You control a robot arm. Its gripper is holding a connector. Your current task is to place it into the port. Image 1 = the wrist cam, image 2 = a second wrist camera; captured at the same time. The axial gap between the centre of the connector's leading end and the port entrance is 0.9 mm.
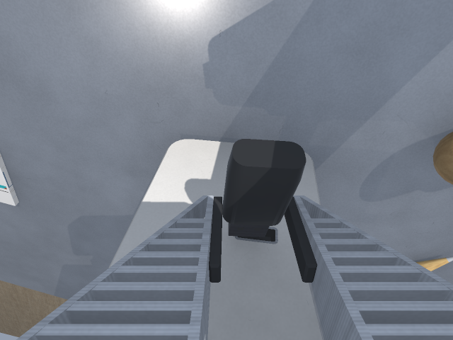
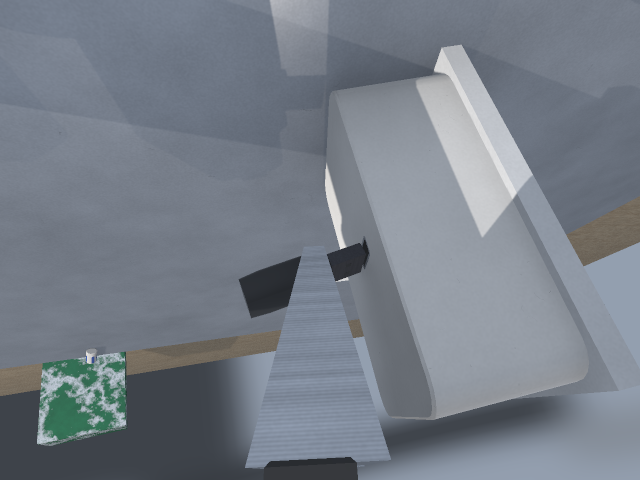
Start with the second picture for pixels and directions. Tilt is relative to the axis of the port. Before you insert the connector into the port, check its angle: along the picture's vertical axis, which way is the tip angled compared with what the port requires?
Up
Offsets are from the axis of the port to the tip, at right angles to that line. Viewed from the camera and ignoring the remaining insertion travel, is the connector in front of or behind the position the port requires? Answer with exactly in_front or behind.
behind
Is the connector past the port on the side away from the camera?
Yes
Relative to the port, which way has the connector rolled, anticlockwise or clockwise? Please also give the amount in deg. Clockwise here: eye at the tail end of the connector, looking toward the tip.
Anticlockwise, 7 degrees
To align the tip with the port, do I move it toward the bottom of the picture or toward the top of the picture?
Up
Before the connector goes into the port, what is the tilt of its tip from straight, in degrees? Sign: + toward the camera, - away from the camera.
-8°
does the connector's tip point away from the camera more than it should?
yes
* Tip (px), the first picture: (246, 230)
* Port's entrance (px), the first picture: (256, 233)
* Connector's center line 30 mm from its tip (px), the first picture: (262, 175)
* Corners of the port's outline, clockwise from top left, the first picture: (238, 225), (275, 229), (275, 241), (237, 237)
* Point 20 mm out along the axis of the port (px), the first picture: (262, 191)
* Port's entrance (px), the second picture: (364, 253)
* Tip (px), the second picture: (360, 257)
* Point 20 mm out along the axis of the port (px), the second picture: (301, 266)
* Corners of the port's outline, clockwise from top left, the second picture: (364, 237), (369, 252), (364, 267), (360, 253)
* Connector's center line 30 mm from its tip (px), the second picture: (271, 289)
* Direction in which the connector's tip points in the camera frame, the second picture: [0.92, -0.31, 0.25]
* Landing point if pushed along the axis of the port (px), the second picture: (363, 257)
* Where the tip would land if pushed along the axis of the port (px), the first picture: (246, 232)
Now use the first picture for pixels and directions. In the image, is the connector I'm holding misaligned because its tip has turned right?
No
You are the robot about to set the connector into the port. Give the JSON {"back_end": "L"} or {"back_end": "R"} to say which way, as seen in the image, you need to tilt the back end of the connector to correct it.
{"back_end": "L"}
